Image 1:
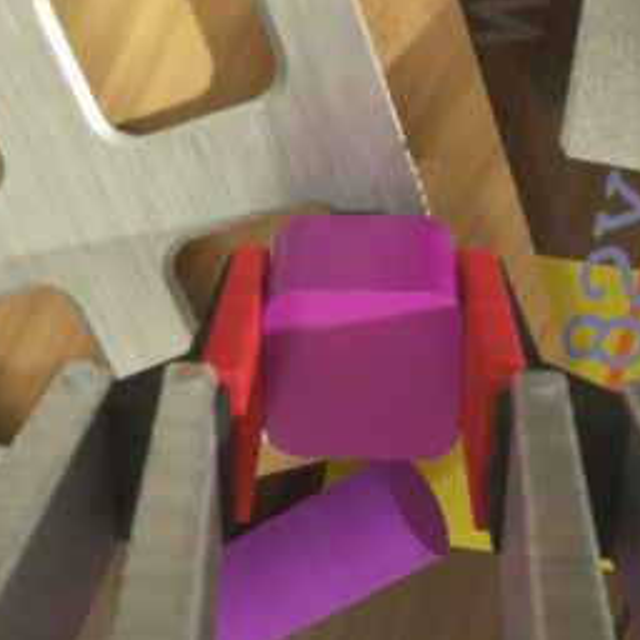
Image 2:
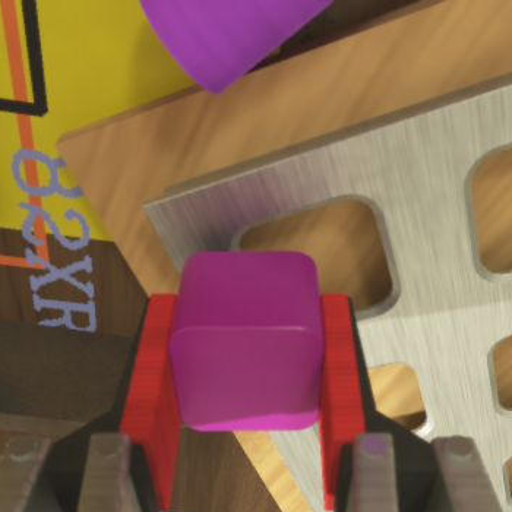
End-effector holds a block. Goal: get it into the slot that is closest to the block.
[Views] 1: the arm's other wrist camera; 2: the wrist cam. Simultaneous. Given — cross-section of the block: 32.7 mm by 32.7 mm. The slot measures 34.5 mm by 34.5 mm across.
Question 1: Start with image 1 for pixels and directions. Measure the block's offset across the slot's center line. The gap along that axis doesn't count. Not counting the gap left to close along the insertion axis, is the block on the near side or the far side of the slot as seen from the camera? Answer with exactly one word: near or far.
near

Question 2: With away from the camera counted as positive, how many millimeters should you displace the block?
7.2 mm

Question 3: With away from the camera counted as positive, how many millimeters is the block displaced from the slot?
-7.2 mm

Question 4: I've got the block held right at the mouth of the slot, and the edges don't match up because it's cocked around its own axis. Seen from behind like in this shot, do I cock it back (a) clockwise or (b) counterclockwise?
b

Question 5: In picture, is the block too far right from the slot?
Yes

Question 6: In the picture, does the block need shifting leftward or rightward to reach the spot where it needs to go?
It needs shifting leftward.

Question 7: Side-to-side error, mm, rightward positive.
16.5 mm
